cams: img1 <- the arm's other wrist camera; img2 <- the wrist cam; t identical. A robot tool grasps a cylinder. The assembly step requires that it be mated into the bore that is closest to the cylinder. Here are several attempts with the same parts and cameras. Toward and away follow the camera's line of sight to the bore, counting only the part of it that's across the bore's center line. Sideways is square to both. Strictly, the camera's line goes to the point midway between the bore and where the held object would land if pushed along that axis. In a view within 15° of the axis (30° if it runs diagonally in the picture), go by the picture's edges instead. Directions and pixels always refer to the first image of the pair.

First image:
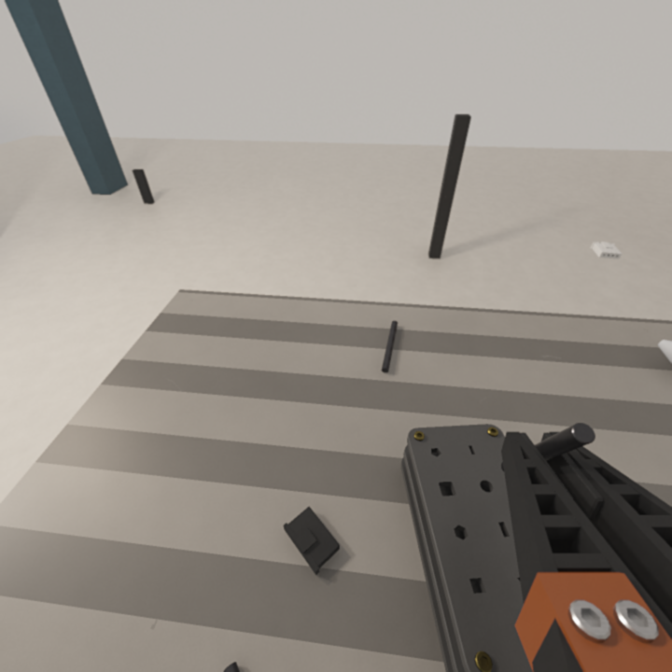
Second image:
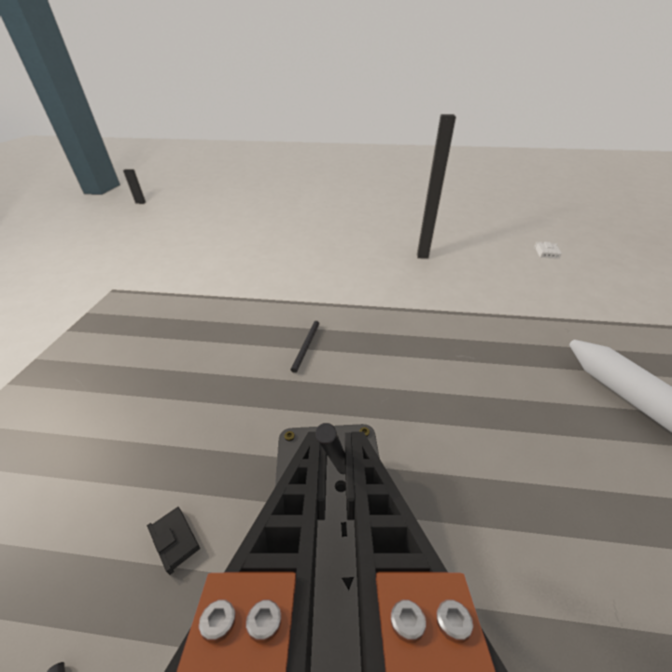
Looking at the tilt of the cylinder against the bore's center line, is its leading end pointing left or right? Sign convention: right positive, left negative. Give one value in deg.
-10
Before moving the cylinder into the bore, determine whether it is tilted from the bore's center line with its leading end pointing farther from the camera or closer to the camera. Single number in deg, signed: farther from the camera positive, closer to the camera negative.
19
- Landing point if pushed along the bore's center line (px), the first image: (490, 493)
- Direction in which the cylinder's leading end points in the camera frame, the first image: [0.10, 0.49, 0.87]

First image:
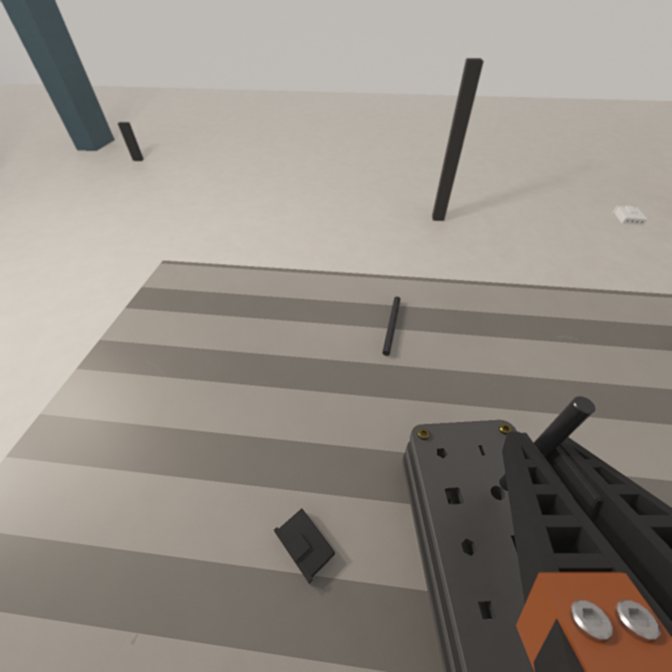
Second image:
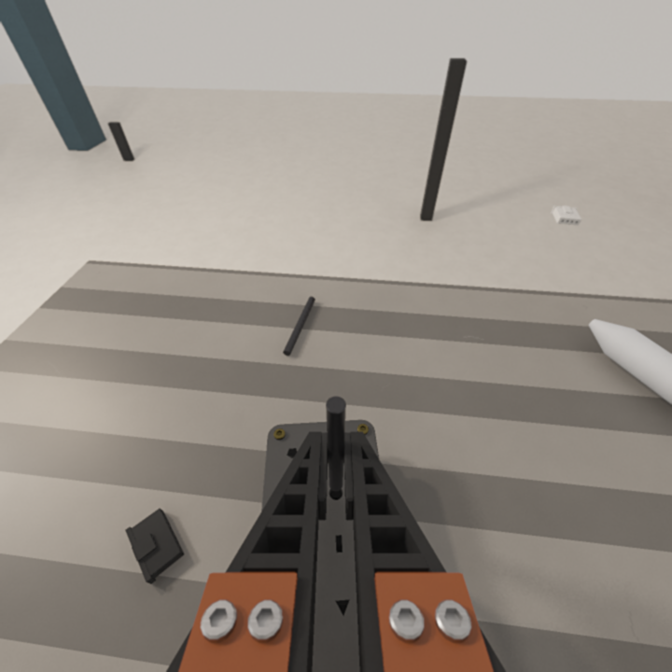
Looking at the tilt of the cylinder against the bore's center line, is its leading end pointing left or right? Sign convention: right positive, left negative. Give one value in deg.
0
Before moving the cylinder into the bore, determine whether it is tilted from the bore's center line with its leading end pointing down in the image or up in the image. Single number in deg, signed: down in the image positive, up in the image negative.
0
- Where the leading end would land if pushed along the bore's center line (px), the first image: (497, 492)
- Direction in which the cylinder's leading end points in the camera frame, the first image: [0.00, 0.69, 0.73]

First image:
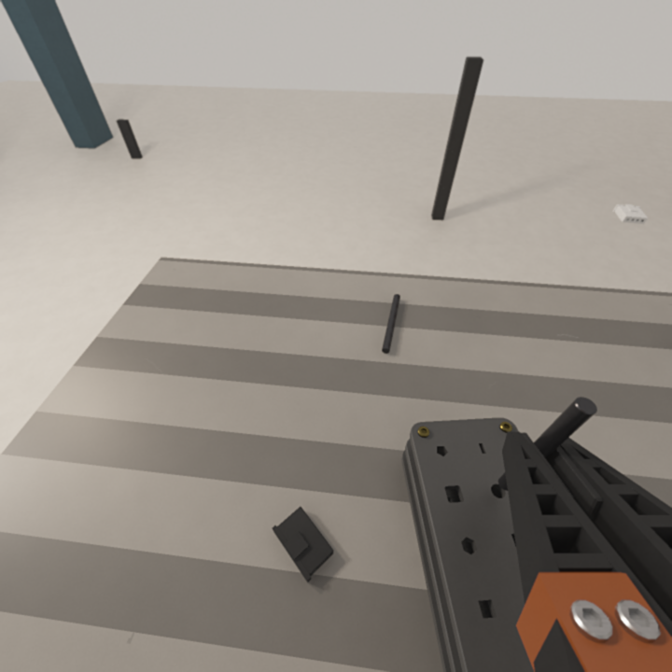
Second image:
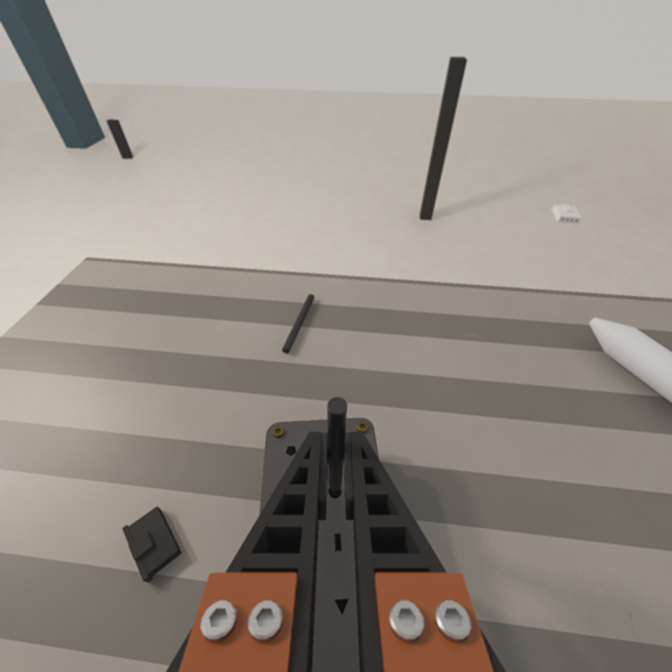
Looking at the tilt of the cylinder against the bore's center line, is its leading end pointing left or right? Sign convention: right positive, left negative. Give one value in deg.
0
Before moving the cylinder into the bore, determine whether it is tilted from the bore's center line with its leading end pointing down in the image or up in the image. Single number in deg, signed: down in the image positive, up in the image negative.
0
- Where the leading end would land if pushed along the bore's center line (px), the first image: (498, 490)
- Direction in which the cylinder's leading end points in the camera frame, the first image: [-0.01, 0.68, 0.73]

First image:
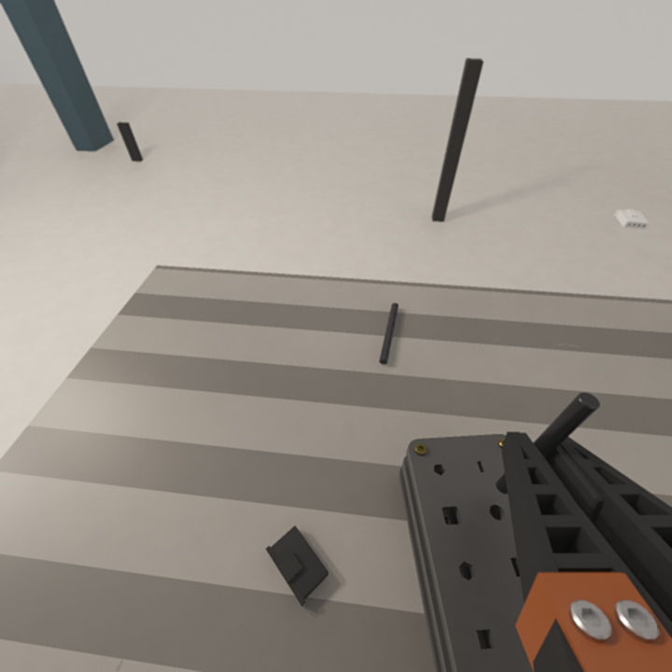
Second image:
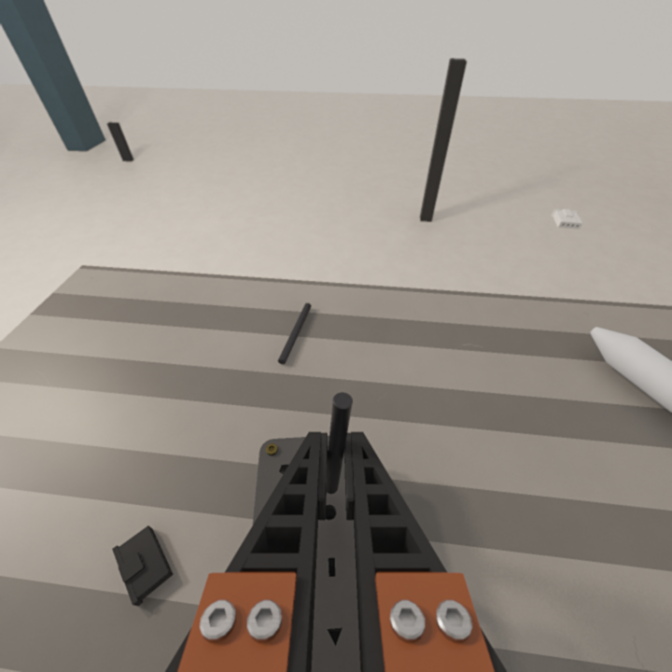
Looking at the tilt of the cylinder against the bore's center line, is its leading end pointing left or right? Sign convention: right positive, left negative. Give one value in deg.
-4
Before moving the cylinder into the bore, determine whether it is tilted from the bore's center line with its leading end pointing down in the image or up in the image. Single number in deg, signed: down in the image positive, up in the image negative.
2
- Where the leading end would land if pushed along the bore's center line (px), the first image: (494, 495)
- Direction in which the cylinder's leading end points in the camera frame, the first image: [-0.06, 0.72, 0.70]

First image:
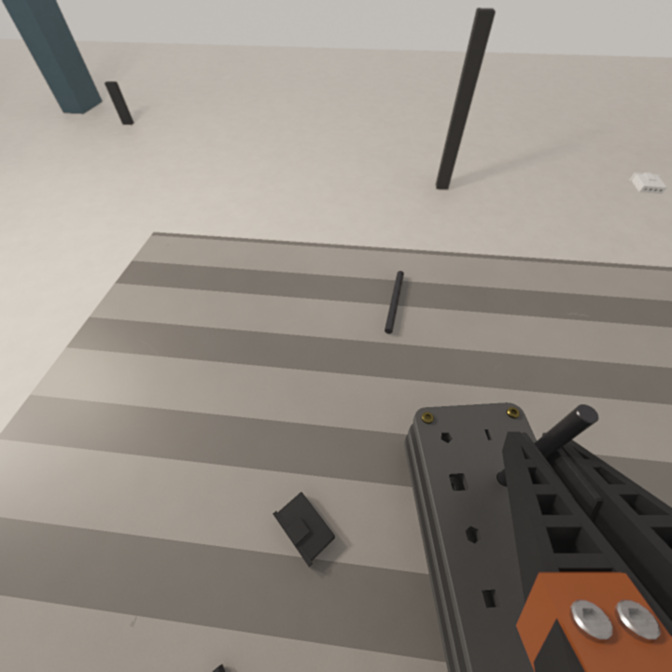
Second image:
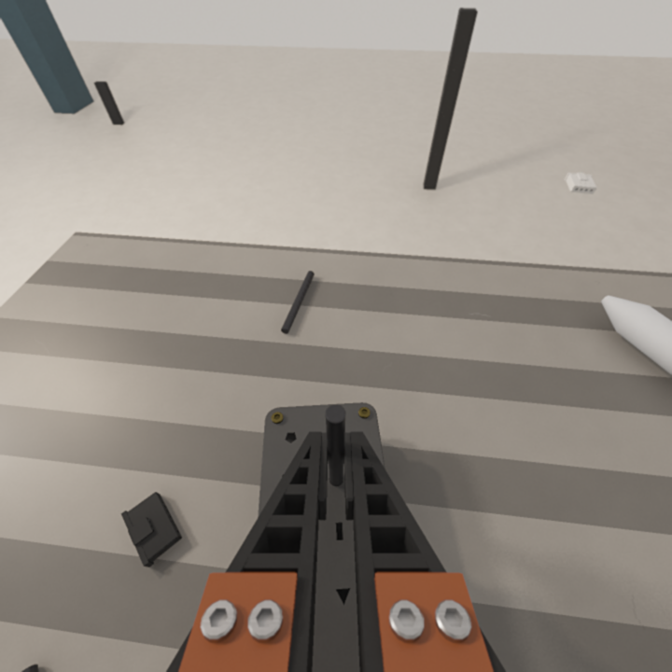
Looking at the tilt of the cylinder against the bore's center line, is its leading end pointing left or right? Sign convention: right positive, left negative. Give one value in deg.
0
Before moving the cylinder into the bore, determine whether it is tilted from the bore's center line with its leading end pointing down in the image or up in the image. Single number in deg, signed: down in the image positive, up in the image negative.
0
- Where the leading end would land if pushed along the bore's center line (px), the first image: (504, 479)
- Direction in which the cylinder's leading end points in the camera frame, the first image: [0.00, 0.63, 0.78]

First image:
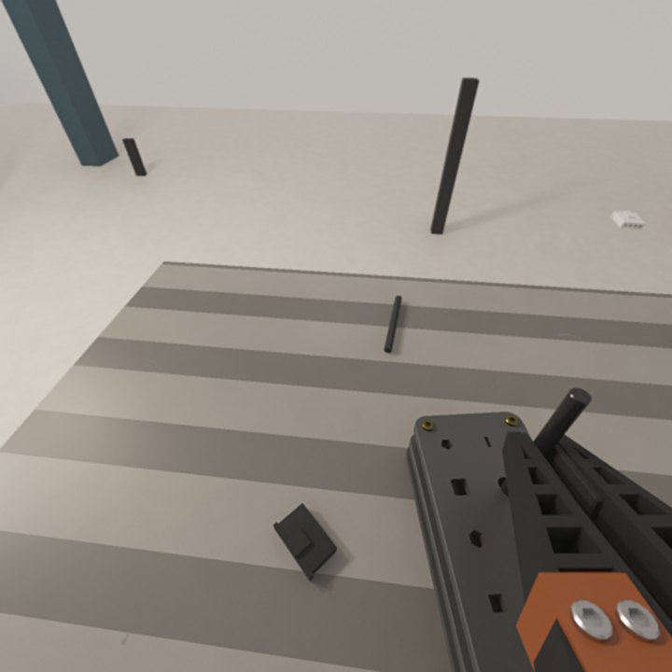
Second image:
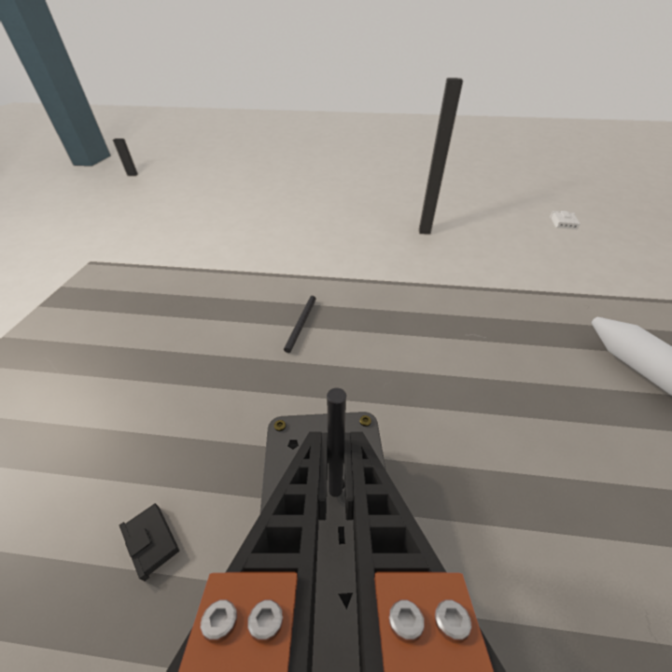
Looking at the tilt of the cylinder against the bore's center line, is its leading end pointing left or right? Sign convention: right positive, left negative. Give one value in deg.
2
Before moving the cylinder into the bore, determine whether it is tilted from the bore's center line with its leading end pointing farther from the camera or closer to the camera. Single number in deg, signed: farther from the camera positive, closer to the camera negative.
-2
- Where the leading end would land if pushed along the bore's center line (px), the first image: (506, 493)
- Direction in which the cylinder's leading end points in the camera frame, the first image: [-0.01, 0.75, 0.66]
